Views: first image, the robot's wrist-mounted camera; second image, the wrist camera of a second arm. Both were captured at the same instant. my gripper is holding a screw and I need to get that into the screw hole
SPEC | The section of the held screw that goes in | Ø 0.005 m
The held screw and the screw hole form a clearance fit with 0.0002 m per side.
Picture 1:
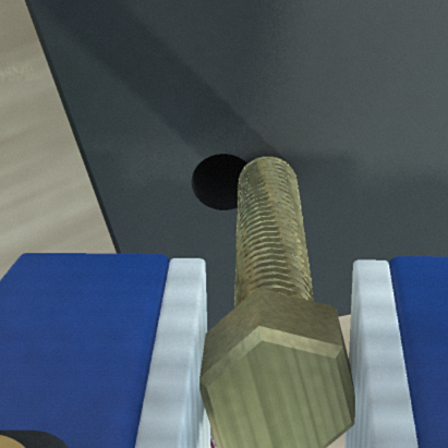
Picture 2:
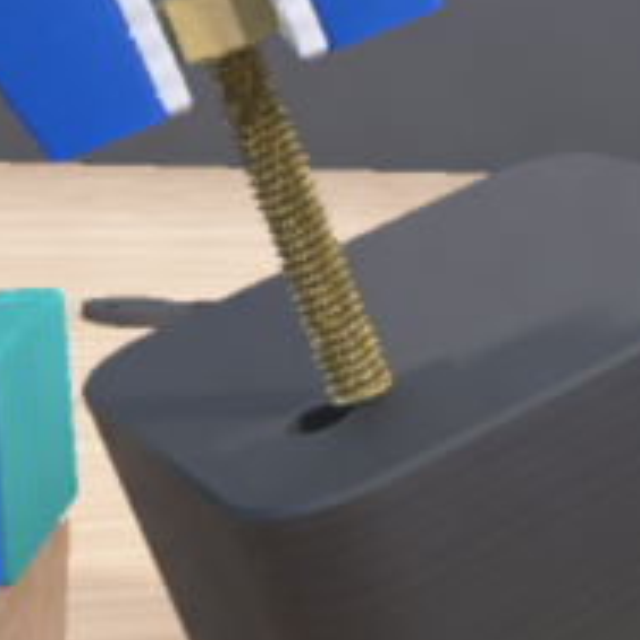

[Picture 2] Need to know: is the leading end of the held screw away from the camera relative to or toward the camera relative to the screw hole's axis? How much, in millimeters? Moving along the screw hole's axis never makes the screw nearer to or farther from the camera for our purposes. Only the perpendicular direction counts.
away, 0.2 mm

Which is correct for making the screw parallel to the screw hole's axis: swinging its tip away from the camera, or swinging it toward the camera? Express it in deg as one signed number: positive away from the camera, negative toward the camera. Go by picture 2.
8

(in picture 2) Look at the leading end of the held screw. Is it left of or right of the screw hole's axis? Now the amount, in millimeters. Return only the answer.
right, 3.6 mm

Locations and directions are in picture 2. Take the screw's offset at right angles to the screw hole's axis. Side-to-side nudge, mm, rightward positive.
-3.6 mm
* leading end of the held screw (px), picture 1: (267, 183)
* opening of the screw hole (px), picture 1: (223, 182)
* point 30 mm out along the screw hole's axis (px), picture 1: (211, 439)
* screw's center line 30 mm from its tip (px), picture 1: (278, 379)
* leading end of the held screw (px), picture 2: (363, 393)
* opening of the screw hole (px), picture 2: (320, 417)
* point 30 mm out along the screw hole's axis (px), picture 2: (173, 46)
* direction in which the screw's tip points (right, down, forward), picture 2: [0.34, 0.93, 0.16]
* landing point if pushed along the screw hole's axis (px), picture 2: (365, 399)
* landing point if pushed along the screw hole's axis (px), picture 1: (267, 180)
